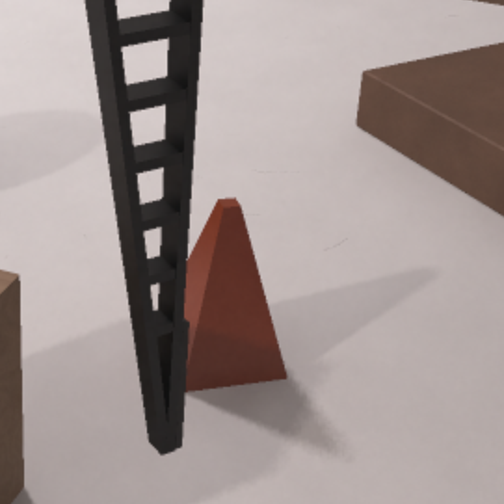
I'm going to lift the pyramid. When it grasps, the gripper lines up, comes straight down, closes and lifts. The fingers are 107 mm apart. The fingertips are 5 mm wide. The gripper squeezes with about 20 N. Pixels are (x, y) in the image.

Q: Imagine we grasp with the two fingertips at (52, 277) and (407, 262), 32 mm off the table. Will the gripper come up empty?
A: No.
